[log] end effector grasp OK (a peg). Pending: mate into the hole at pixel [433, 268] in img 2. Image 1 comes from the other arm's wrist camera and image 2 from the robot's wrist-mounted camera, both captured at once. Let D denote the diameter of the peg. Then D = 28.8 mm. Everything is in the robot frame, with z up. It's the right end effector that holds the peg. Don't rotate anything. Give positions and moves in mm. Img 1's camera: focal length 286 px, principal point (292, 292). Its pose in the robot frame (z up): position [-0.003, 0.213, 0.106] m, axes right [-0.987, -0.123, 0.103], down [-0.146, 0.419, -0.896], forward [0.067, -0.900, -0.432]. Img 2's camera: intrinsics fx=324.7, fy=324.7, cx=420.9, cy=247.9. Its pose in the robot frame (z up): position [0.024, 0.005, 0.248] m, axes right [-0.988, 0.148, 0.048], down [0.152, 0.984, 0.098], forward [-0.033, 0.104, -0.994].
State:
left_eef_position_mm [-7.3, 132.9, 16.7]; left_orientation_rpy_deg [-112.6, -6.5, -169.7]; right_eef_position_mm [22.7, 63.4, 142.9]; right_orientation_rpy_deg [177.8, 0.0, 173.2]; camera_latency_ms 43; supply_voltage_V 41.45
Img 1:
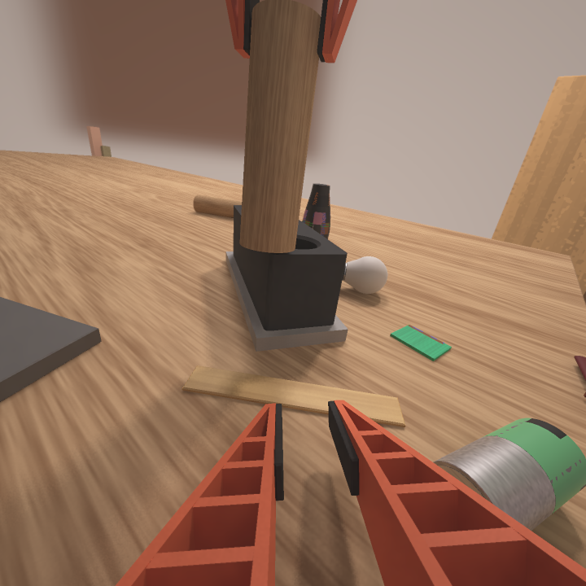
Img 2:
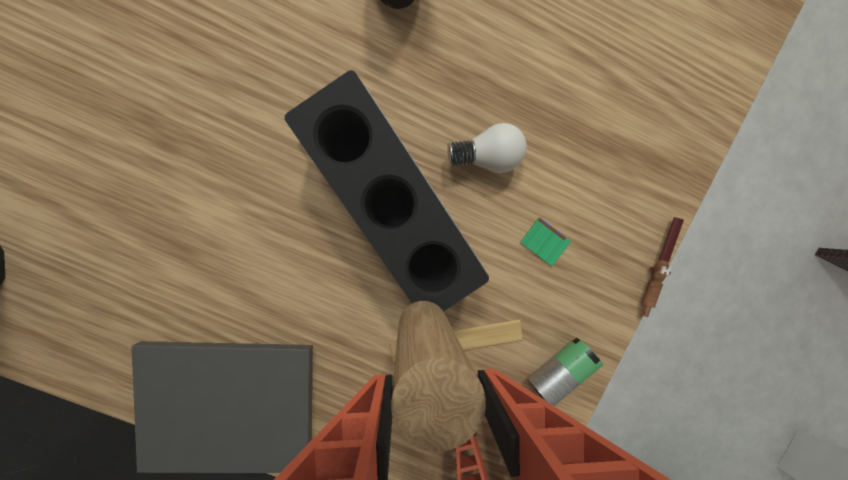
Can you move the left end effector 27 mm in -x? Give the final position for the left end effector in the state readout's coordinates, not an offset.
[-34.3, 132.9, 16.7]
